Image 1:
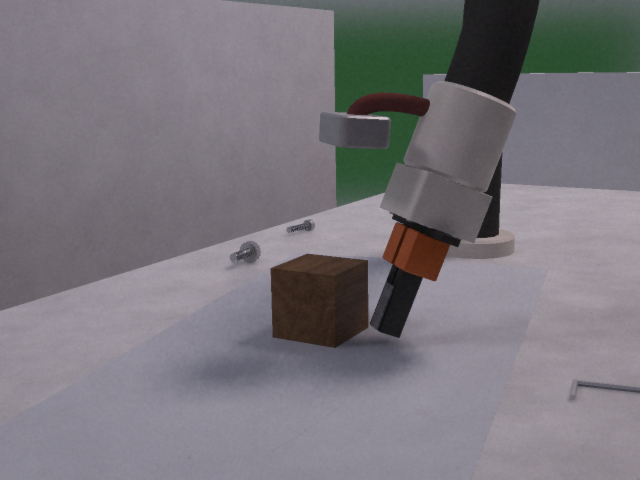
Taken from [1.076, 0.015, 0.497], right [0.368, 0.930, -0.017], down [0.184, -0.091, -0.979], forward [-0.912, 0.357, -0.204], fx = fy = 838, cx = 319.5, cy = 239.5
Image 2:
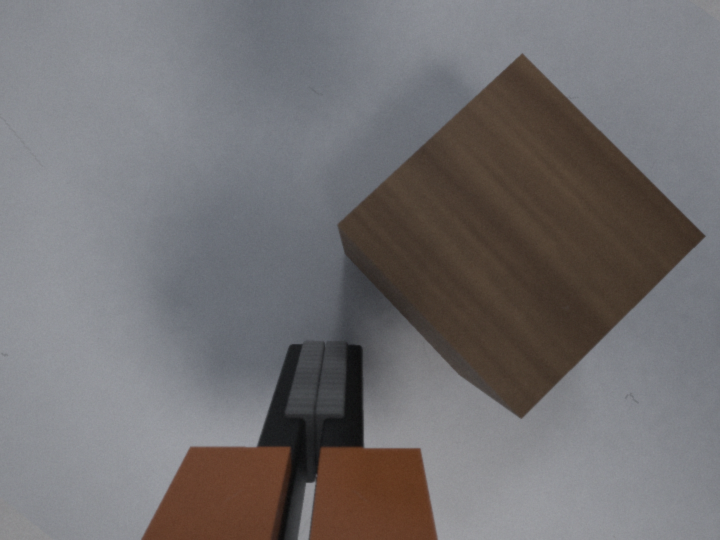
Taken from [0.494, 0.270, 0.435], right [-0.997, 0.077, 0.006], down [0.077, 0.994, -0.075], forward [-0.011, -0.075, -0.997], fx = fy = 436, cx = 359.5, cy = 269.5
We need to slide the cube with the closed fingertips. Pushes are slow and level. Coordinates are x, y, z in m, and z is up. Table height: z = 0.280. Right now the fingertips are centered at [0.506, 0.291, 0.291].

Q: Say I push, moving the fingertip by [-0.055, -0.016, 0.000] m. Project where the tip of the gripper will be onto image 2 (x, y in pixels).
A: [488, 306]

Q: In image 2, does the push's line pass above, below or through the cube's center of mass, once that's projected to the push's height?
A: Below it

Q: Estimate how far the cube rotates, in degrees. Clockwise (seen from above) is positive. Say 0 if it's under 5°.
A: -37
